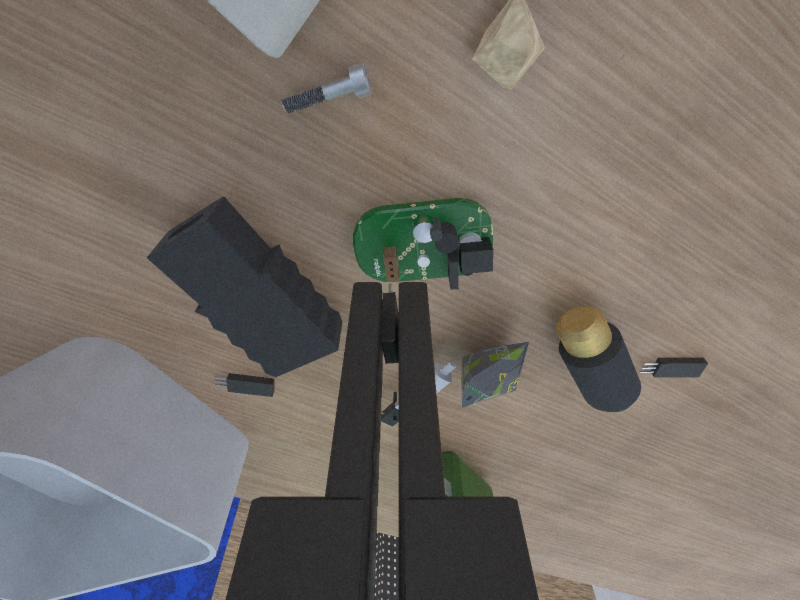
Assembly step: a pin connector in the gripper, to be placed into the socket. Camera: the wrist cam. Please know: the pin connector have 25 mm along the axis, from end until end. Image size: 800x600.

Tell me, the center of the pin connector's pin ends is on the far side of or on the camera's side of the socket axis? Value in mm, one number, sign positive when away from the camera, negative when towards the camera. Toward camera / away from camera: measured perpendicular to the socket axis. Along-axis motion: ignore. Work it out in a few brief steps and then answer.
Tip at [391, 291], socket at [391, 269]
Gap along the axis ≈ 11.6 mm
Pushed straight in, it lands at [391, 269]
Its miss has a component of 0.3 px towards the camera
Scale that way ≈ 2.55 px/mm
Offset = 0.3 / 2.55 = 0.1 mm
=> -0.1
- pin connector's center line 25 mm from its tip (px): [390, 351]
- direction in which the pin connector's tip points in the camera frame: [0.00, -0.64, 0.77]
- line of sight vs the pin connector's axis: 38°
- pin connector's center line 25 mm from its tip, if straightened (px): [389, 350]
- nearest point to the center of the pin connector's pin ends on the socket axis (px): [391, 291]
